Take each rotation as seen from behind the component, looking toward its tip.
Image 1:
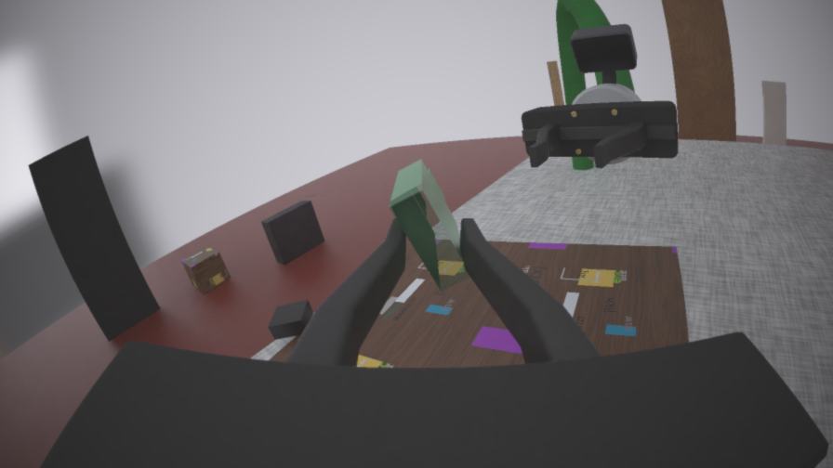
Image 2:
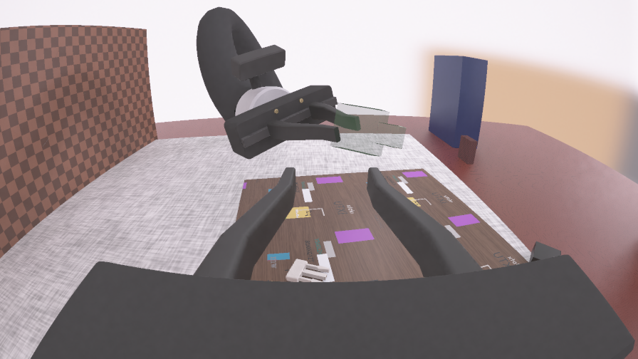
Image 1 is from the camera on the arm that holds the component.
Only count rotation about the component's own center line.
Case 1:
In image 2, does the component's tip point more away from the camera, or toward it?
Toward
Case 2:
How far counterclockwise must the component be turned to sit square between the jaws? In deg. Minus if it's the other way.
-29
